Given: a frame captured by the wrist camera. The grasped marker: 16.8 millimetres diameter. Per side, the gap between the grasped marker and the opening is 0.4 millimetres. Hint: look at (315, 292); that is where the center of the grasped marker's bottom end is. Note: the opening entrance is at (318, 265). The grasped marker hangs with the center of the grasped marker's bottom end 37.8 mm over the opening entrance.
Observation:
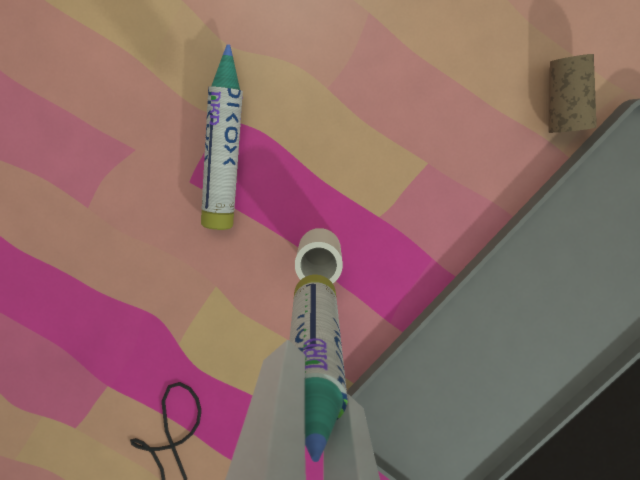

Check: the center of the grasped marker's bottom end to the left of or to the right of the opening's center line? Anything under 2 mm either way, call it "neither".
neither

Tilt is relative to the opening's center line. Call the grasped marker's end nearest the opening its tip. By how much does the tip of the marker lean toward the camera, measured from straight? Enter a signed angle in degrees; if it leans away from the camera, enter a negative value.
4°

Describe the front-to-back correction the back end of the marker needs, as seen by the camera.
Leaning toward the camera

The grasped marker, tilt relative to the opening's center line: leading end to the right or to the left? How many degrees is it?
Left, 2 degrees

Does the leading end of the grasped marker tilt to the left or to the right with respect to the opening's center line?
Left

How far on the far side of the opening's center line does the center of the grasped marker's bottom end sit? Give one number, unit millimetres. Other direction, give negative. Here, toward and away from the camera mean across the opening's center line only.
0.9

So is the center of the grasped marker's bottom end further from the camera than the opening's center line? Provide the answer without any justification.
Yes
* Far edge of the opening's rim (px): (317, 282)
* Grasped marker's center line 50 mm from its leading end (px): (315, 360)
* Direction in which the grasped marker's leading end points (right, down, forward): [0.00, -0.30, 0.95]
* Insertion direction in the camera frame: [0.03, -0.23, 0.97]
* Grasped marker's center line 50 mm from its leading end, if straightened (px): (310, 348)
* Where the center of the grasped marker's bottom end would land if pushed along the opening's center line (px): (317, 266)
